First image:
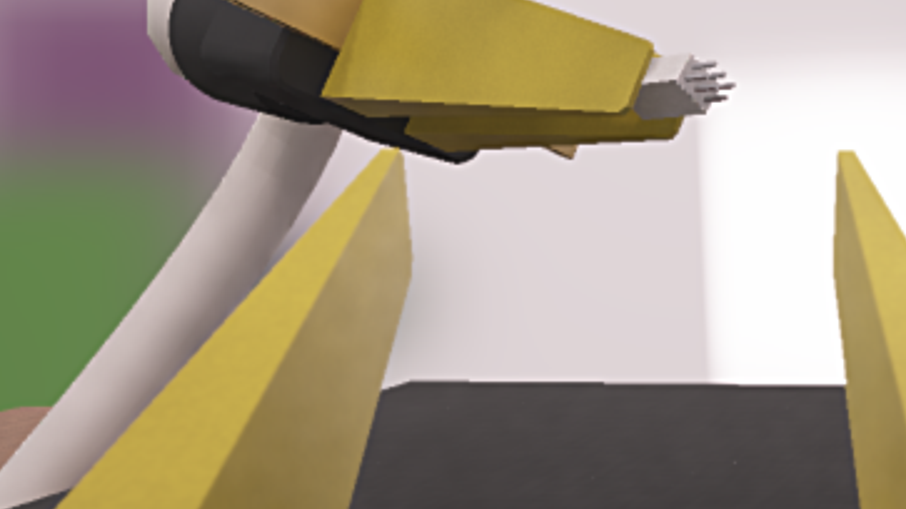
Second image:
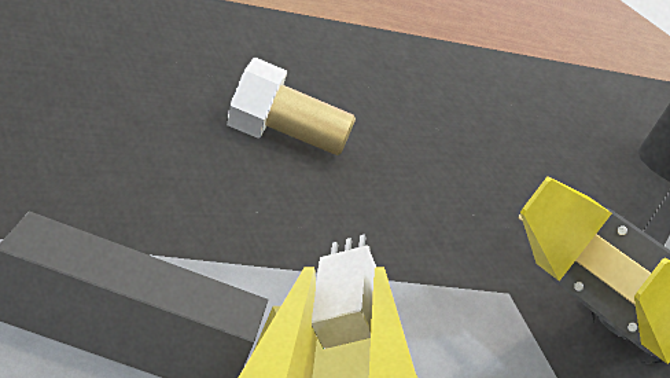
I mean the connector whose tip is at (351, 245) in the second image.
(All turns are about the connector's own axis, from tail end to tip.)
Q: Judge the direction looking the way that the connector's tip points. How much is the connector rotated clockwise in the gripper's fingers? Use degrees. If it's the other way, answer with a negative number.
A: -18.6
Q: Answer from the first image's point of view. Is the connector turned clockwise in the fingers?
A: Yes
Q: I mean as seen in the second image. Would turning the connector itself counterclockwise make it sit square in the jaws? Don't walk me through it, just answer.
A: No
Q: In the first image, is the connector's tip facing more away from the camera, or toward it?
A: Toward
